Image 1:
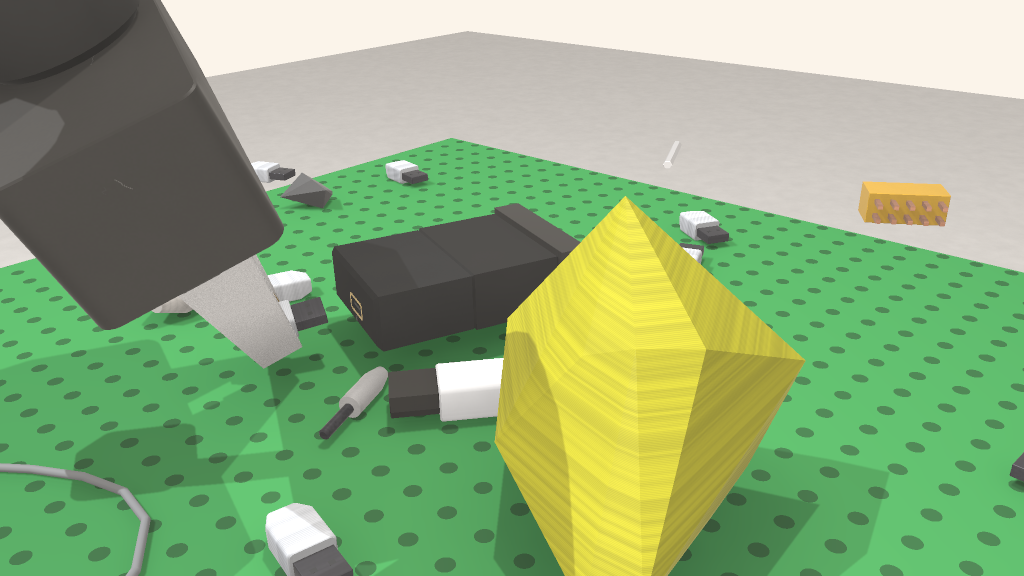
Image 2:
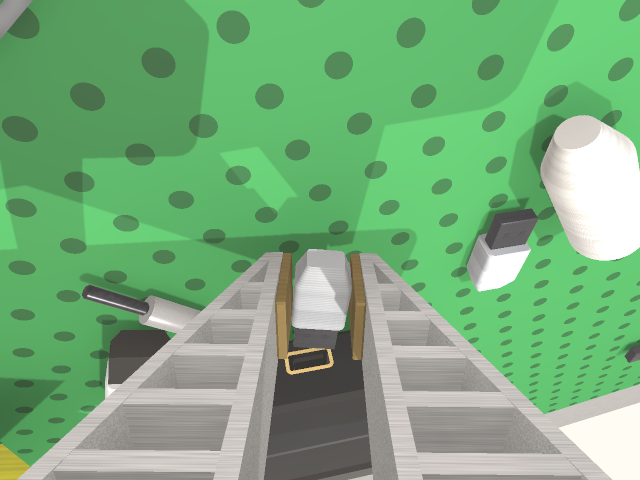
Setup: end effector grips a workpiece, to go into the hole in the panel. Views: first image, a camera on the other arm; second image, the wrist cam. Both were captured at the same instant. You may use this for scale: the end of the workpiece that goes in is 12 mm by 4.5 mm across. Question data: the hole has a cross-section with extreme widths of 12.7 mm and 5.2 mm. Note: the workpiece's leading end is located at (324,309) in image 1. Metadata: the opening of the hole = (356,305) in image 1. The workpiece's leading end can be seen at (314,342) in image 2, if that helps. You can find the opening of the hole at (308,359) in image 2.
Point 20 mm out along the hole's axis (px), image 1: (306,317)
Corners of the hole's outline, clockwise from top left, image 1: (350,293), (360,306), (361,318), (351,305)
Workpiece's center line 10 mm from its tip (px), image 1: (299,316)
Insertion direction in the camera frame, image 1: [0.89, -0.21, 0.41]
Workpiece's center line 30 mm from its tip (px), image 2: (324,269)
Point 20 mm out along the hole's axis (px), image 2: (307,327)
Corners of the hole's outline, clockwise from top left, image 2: (287,355), (326,348), (330,363), (290,371)
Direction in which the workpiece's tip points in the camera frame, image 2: [-0.10, 0.76, 0.64]
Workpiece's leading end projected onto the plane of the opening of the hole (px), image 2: (314,361)
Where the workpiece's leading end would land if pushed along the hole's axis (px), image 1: (354,302)
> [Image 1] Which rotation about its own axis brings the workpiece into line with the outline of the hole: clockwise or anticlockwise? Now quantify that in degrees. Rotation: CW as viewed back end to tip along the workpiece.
Anticlockwise, 12 degrees
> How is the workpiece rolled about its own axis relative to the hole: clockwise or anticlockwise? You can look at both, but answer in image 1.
Clockwise
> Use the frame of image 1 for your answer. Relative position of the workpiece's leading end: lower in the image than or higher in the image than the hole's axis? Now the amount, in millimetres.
Higher, 1 mm
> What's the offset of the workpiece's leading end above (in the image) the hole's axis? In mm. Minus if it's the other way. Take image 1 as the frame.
1
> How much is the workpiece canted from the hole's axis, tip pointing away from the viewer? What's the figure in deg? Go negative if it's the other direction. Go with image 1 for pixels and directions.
-9
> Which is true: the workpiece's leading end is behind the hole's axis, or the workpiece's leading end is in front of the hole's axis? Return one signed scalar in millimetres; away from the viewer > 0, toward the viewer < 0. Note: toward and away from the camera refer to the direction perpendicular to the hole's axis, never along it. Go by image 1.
1
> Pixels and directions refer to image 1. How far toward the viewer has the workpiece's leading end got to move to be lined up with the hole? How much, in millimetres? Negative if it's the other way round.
1
